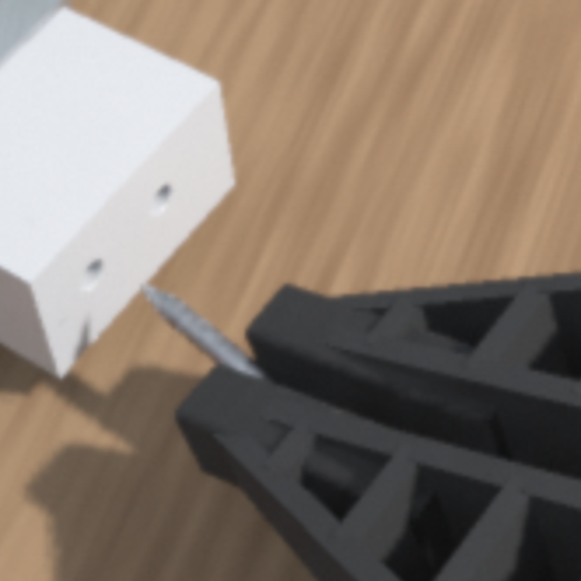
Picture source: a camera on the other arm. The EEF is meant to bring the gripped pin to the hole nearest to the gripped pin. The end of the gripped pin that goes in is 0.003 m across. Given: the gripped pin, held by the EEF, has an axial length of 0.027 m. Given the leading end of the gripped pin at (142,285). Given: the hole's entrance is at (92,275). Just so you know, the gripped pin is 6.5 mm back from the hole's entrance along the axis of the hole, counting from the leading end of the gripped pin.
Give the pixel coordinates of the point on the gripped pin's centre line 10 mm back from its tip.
(207,339)
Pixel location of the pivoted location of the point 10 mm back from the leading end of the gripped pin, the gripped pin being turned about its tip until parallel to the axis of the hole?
(214,325)
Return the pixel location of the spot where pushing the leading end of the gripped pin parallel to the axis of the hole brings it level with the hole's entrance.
(96,259)
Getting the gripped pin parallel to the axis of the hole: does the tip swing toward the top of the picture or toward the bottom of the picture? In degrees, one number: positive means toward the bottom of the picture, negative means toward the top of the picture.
+9
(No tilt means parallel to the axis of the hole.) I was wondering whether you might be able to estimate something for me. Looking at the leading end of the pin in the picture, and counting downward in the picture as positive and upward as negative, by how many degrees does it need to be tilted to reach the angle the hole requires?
+9°
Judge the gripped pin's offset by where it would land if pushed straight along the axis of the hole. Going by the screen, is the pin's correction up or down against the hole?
The correction is down on the screen.
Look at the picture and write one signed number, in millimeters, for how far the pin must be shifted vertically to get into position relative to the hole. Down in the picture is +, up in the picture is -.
+1.7 mm
